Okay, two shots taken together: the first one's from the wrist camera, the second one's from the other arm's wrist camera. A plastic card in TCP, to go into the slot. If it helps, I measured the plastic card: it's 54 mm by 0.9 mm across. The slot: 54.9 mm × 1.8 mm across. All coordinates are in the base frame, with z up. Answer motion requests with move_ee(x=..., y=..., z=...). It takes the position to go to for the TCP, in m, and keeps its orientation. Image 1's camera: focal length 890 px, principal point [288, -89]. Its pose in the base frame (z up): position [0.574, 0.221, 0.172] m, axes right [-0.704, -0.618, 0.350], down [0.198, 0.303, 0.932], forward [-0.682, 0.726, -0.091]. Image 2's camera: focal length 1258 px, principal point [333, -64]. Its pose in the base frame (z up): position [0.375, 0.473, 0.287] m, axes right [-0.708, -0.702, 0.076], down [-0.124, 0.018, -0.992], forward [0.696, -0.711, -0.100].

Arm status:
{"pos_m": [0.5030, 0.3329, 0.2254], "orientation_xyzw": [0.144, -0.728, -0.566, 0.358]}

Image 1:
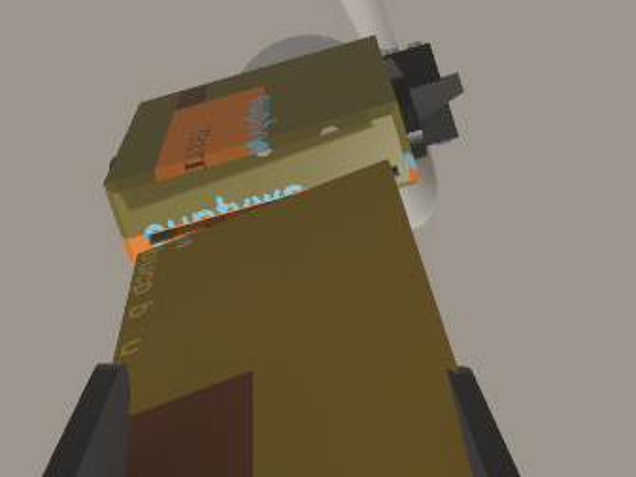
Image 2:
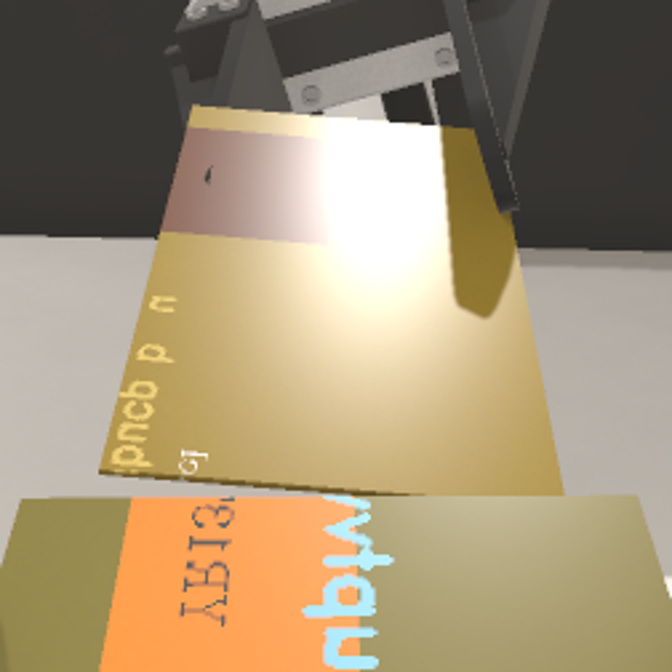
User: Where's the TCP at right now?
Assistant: [0.5030, 0.3329, 0.2254]
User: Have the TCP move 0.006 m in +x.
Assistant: move_ee(x=0.5090, y=0.3329, z=0.2254)
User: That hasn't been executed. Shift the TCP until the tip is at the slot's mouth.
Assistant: move_ee(x=0.4963, y=0.3389, z=0.2275)
